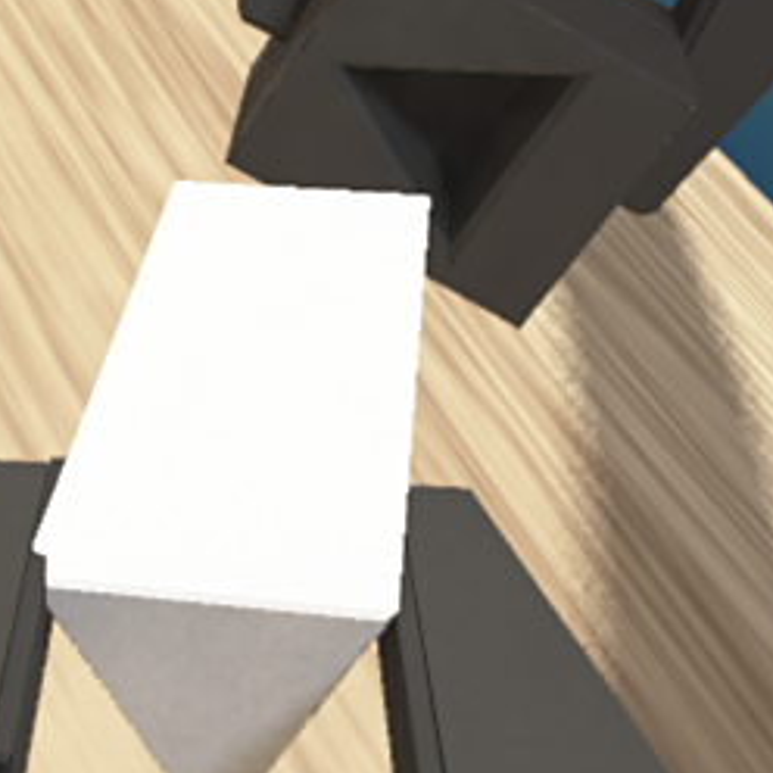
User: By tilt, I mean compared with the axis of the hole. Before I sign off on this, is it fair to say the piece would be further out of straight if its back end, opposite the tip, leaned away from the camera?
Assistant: No

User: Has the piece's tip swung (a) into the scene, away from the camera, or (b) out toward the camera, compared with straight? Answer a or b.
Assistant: a

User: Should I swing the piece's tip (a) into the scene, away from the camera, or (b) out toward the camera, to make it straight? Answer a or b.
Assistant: b

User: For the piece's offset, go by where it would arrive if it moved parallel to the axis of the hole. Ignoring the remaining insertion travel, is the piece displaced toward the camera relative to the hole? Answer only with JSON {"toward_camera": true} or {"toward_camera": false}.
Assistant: {"toward_camera": false}

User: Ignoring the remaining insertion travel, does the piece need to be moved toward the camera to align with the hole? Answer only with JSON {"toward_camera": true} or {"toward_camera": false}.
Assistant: {"toward_camera": true}

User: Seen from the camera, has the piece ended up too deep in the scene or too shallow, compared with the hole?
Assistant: Too deep

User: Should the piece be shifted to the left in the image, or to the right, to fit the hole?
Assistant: It should be shifted to the right.

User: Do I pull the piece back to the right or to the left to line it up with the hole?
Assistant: right
